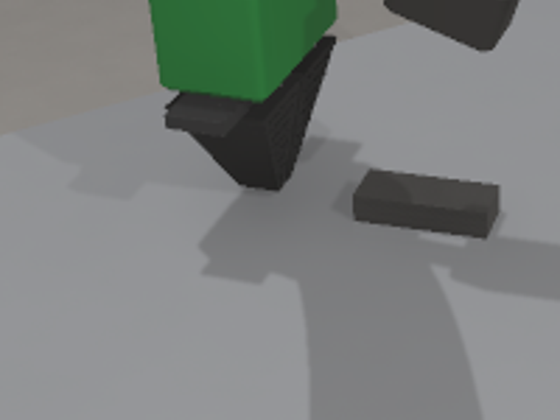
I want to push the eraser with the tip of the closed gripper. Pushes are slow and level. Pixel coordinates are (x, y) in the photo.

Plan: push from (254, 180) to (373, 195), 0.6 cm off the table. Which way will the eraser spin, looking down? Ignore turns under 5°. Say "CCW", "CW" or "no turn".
no turn
